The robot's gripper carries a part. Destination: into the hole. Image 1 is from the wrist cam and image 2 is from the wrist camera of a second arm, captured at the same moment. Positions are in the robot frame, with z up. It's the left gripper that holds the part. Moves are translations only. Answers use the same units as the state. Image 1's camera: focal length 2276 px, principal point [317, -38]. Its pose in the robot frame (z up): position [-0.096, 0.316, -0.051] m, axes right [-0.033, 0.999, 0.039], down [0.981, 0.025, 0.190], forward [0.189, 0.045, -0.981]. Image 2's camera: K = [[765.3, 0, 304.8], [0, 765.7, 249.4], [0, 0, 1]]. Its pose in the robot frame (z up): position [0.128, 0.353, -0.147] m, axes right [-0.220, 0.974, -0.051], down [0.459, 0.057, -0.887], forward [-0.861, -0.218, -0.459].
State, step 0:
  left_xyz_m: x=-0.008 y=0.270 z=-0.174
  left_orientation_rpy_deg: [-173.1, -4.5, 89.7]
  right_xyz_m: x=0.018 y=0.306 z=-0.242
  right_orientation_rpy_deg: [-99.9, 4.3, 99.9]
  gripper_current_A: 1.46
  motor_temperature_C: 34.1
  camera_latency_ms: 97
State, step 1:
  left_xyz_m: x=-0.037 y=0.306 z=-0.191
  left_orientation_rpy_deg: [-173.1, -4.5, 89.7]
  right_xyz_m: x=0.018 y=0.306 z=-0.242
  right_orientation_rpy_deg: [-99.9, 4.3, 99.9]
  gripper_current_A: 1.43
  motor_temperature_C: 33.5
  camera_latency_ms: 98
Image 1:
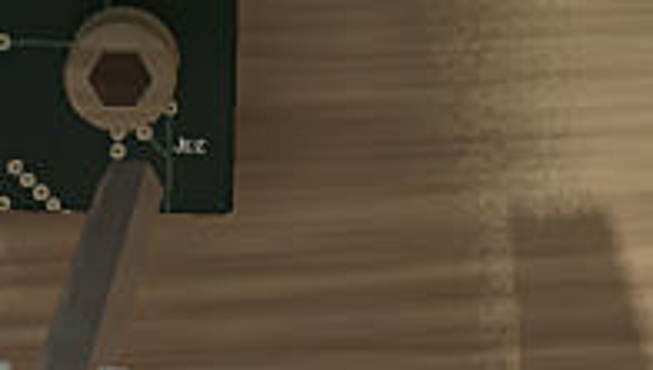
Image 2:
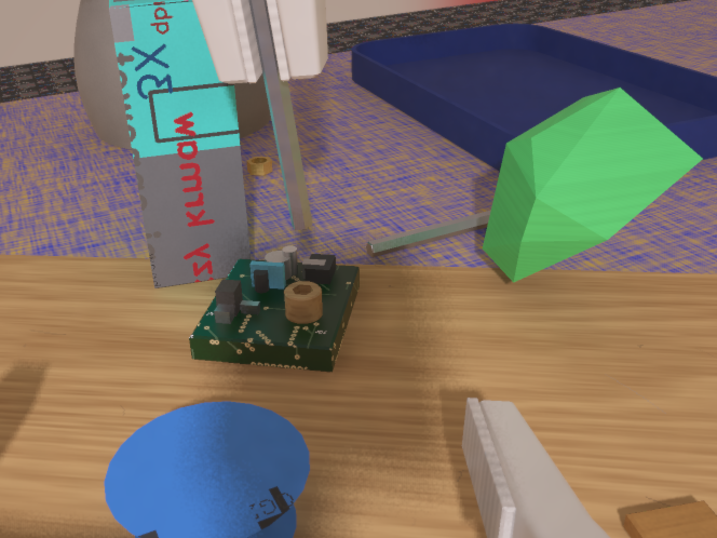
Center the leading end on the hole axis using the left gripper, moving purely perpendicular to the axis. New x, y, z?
x=-0.041 y=0.304 z=-0.191
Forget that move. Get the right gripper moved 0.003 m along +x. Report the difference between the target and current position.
x=0.003 y=0.000 z=0.000
